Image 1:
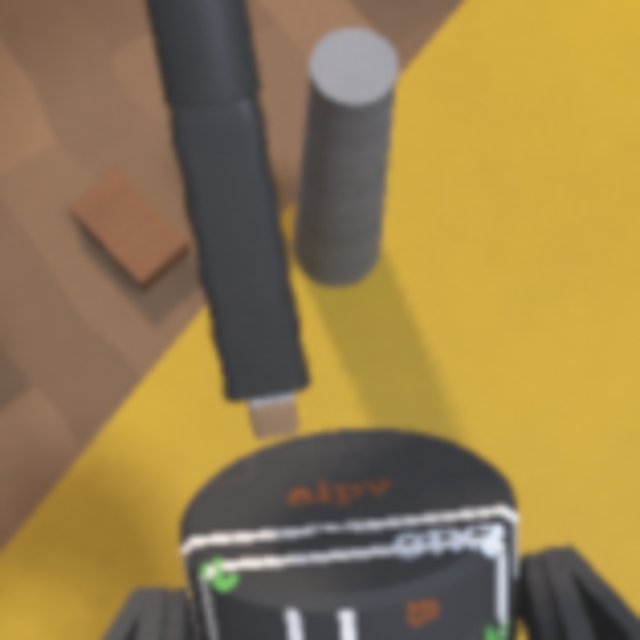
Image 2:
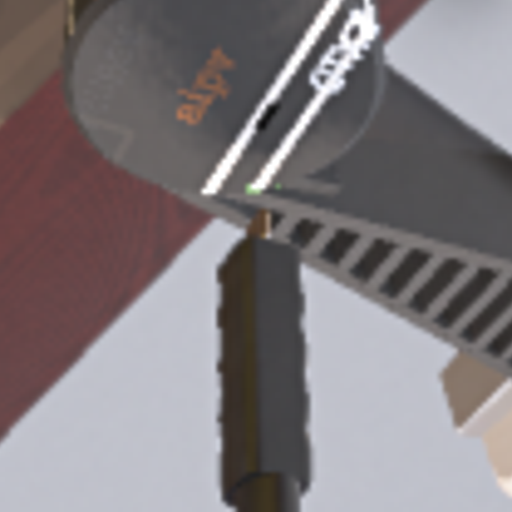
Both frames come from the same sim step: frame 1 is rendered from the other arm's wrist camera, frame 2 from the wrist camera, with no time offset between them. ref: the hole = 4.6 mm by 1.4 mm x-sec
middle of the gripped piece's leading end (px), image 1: (277, 434)
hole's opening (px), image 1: (331, 533)
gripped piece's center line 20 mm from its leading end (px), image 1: (238, 229)
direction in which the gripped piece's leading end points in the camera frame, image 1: [0.16, 0.93, 0.34]
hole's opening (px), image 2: (266, 116)
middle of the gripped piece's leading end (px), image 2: (257, 219)
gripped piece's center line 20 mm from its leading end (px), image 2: (262, 384)
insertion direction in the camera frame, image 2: [-0.01, -0.78, 0.62]
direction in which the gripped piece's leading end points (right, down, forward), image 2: [0.00, -0.82, 0.57]
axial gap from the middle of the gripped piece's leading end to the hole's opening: 11.5 mm
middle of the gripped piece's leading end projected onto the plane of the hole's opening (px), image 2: (253, 141)
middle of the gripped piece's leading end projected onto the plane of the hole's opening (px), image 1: (290, 539)
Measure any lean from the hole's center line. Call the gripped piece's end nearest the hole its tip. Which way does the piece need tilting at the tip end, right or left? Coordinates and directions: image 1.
Left
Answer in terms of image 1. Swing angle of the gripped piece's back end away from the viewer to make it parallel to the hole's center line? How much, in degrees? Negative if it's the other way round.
1
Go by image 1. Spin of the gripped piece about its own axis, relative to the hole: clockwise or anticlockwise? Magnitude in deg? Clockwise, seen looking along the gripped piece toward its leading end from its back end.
Can't tell exactly from this view: somewhere between 14° clockwise and 16° anticlockwise. A closer look or another angle would help.
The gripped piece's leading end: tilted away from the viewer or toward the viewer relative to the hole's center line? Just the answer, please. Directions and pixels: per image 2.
toward
